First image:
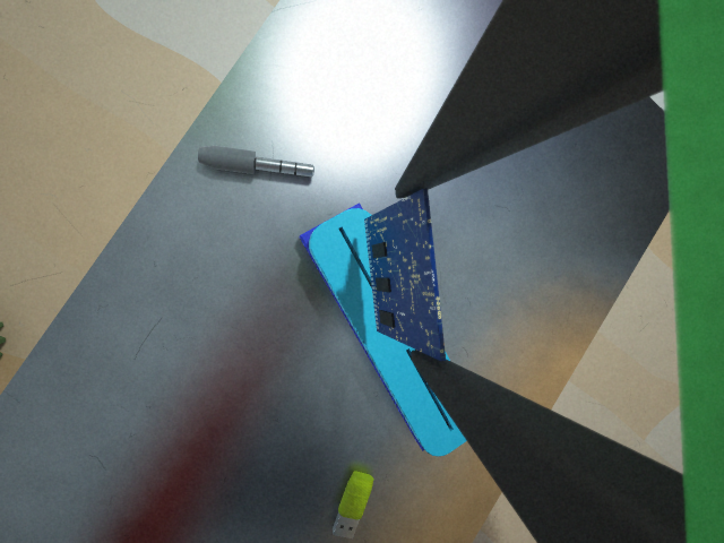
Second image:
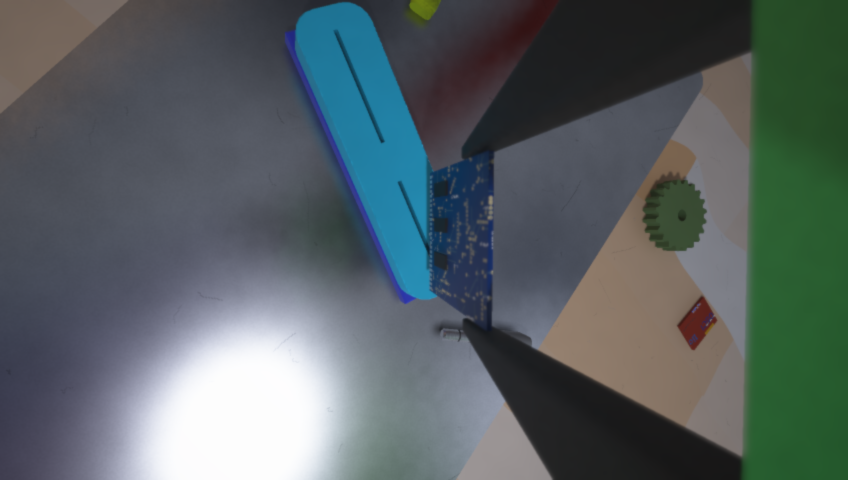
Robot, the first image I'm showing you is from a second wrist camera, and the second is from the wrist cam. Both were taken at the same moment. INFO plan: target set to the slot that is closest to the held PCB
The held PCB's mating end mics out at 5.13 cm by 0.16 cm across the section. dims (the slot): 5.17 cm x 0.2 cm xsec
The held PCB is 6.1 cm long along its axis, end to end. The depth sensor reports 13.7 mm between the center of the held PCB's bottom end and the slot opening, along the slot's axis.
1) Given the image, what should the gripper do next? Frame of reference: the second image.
Swing the held PCB's back end 3° toward the top of the picture and 5° to the far side, pivoting on its leading end. Turn it 23° counterclockwise, as seen from its back end. Then push it straight in.
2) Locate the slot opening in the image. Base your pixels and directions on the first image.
(365, 273)
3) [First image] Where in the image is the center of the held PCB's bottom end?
(372, 275)
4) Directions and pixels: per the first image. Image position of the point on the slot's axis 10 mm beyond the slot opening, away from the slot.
(370, 275)
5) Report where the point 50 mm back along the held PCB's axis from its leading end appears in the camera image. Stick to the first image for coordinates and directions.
(418, 275)
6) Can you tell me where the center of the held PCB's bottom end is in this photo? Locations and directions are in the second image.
(431, 232)
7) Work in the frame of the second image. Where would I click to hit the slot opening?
(420, 232)
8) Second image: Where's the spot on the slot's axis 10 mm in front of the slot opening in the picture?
(428, 232)
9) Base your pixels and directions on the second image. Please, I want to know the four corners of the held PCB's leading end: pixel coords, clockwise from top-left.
(429, 174), (433, 174), (432, 288), (429, 288)
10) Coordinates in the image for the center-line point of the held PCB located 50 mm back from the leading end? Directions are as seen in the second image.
(475, 239)
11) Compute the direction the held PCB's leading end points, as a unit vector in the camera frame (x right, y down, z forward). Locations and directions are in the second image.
[-0.25, -0.06, 0.97]
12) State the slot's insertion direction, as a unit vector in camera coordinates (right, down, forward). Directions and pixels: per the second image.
[-0.34, -0.01, 0.94]
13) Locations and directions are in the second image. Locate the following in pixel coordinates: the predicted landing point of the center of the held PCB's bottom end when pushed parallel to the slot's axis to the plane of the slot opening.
(420, 232)
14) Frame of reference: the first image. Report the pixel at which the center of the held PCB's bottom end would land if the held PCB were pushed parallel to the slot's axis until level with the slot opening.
(365, 273)
